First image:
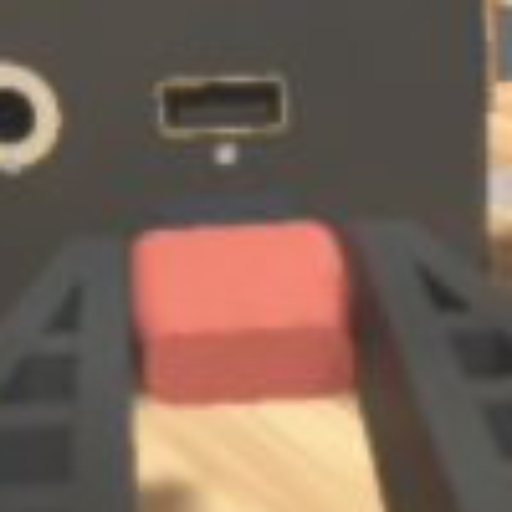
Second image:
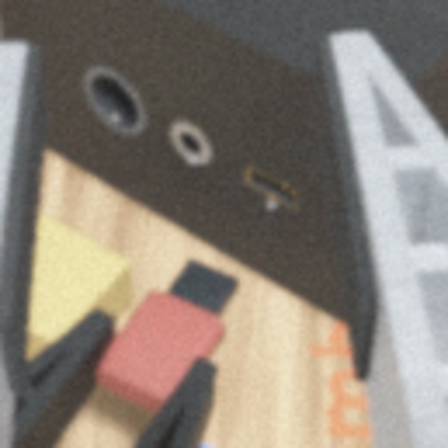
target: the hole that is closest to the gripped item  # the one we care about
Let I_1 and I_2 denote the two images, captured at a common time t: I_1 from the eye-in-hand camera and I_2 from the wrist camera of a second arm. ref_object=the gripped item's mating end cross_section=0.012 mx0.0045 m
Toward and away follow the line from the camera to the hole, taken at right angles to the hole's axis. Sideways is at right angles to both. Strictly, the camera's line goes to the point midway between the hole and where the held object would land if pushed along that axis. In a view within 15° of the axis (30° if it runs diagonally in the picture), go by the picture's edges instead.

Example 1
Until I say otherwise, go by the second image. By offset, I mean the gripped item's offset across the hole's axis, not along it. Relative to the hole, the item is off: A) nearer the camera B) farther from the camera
B

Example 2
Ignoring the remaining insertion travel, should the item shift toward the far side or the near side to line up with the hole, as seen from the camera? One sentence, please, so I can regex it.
It should shift toward the near side.

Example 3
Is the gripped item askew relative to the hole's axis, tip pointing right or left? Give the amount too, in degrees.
9° left

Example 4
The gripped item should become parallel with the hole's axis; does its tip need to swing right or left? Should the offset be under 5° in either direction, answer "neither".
Right

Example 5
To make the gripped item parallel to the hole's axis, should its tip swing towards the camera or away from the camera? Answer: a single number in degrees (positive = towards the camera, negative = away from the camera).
+5

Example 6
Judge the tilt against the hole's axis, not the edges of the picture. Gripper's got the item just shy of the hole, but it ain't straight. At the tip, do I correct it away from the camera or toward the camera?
Toward
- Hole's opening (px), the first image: [221, 105]
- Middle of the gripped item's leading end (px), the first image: [225, 217]
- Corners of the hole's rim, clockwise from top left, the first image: [160, 85], [280, 79], [283, 126], [165, 131]
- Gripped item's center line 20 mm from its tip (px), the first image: [237, 296]
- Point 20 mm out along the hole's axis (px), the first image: [197, 169]
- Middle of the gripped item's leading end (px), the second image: [214, 273]
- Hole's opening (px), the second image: [272, 188]
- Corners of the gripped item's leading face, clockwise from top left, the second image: [190, 256], [240, 278], [238, 290], [189, 269]
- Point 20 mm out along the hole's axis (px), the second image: [218, 242]
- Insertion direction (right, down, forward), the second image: [0.63, -0.54, 0.57]
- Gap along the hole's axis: 25.2 mm
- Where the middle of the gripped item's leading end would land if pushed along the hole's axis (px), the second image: [283, 203]
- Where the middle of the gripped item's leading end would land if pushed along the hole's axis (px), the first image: [252, 132]

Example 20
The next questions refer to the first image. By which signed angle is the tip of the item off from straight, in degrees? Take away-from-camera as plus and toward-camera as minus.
+4°
